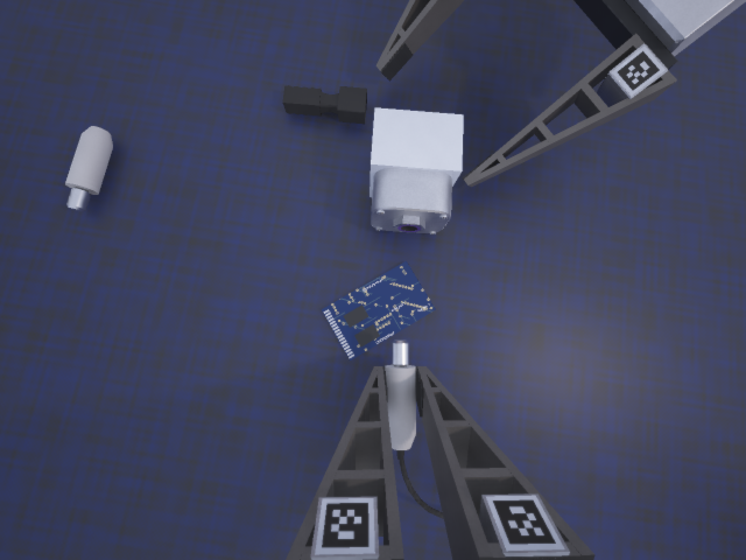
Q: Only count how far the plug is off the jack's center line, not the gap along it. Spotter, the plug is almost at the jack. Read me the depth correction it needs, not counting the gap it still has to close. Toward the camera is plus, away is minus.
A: -3.4 mm

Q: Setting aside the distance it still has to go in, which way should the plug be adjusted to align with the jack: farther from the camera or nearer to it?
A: Farther

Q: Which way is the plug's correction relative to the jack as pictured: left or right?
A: Right

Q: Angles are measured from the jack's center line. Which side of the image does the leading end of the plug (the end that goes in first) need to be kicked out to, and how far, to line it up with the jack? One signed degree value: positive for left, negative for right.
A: -3°
